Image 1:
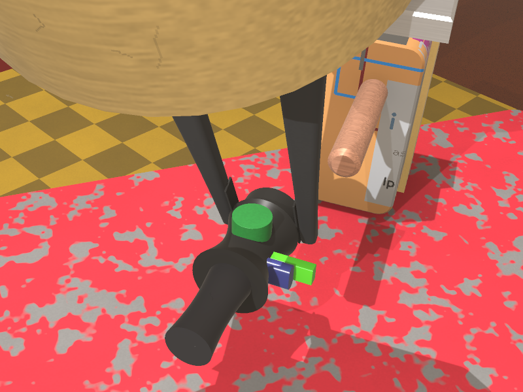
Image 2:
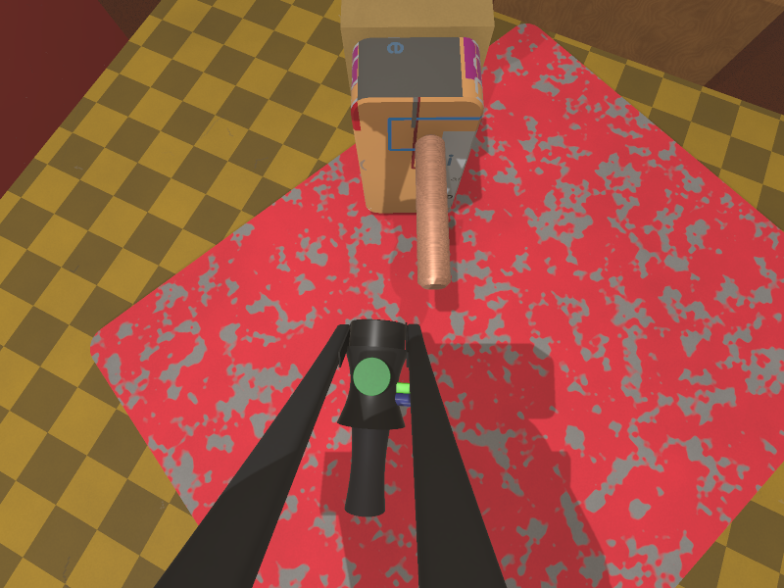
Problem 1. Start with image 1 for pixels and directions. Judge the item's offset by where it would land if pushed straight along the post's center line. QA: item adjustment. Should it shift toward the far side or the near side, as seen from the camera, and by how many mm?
Near side, 22 mm
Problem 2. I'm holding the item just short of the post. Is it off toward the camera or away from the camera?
It's off away from the camera.
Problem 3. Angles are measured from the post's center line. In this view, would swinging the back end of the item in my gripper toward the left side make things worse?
Yes
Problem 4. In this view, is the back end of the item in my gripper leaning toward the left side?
Yes
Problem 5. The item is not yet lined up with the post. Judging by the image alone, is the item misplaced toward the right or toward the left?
Toward the left
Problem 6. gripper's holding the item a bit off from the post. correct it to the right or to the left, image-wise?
to the right
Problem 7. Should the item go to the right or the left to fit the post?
It should go to the right.
